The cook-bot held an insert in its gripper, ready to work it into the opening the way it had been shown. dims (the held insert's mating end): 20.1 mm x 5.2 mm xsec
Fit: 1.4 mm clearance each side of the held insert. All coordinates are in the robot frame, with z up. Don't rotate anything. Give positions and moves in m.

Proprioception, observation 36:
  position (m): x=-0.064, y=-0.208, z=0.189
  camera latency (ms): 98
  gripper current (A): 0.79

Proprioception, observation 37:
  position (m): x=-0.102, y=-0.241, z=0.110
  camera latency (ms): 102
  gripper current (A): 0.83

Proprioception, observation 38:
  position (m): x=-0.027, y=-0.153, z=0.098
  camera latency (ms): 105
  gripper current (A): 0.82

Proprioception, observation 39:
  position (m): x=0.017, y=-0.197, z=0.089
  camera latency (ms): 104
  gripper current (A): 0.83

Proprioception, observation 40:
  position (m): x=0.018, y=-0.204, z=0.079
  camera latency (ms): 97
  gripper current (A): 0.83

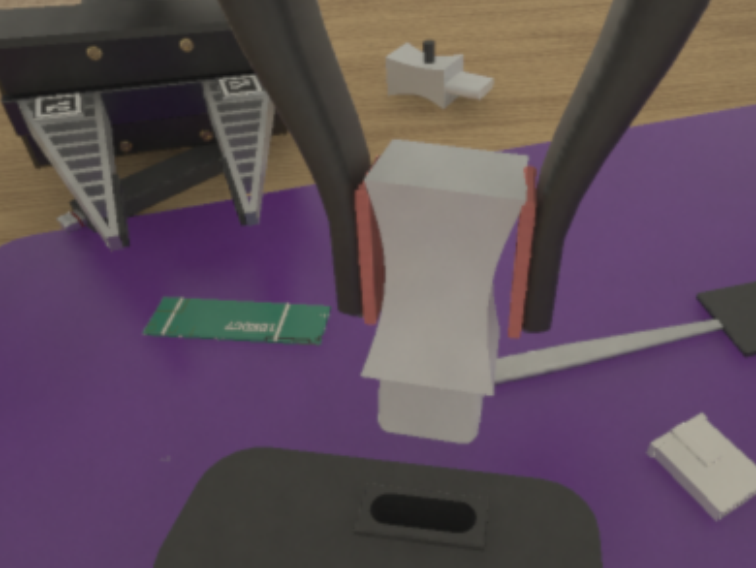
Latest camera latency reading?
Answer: 97 ms
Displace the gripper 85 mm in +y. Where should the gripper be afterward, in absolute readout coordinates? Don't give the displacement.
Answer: x=0.018, y=-0.119, z=0.079
